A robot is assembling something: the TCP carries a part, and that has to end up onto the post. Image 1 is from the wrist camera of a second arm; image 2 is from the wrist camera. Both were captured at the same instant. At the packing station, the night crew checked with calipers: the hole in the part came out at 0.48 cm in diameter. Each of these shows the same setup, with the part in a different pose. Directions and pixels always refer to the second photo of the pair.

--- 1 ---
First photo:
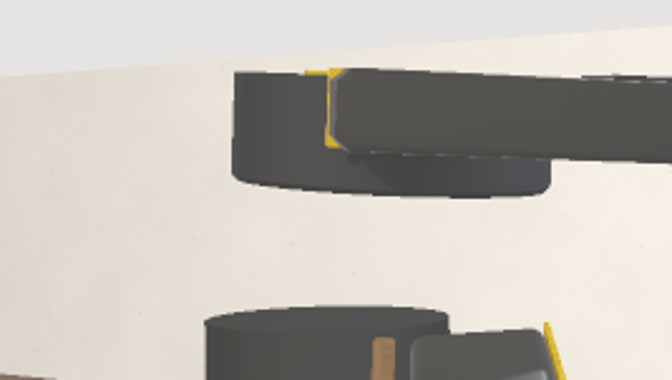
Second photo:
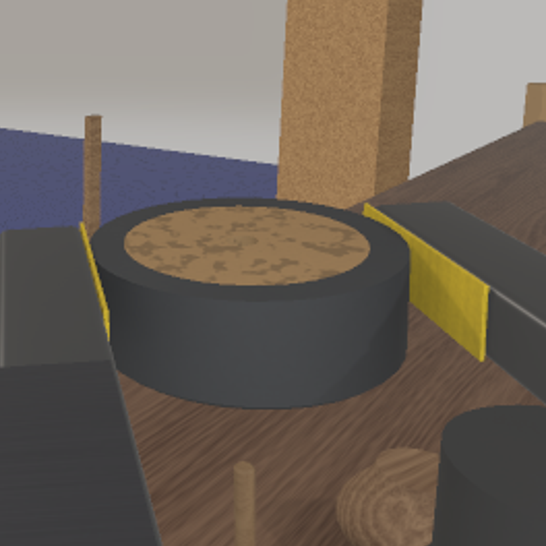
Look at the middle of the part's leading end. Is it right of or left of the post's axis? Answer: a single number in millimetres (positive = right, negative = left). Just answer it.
0.0

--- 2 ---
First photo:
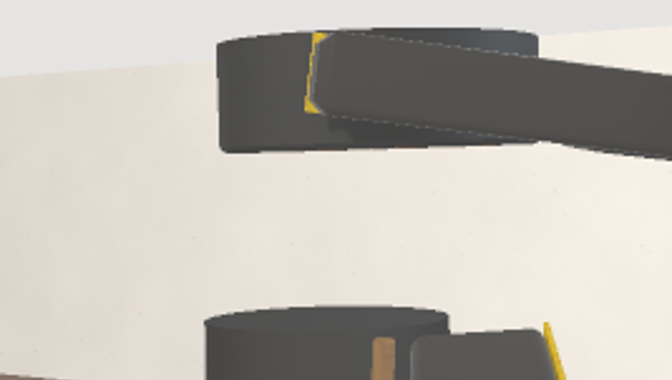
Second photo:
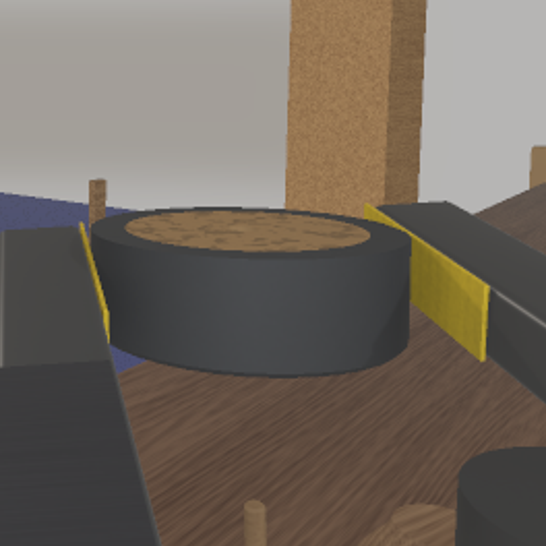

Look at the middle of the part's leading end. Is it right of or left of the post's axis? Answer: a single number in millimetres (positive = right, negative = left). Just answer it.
-1.0

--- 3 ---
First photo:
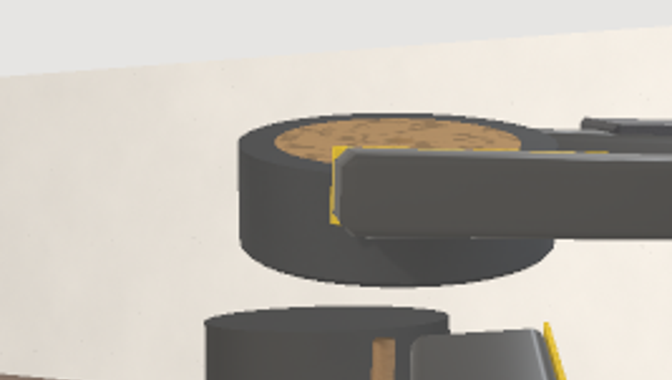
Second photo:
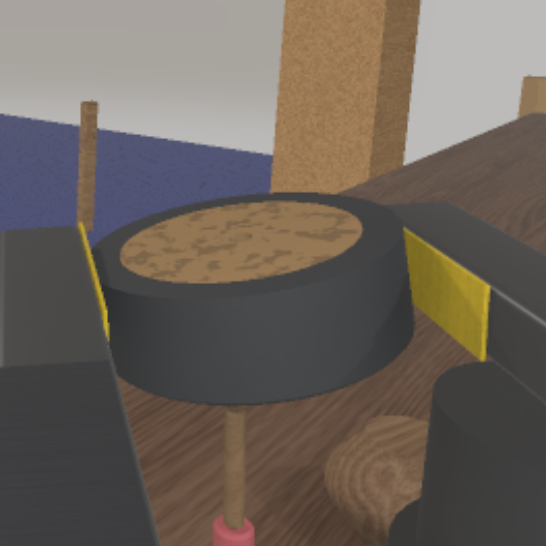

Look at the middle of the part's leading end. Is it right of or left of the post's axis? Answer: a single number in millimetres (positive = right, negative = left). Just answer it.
2.2
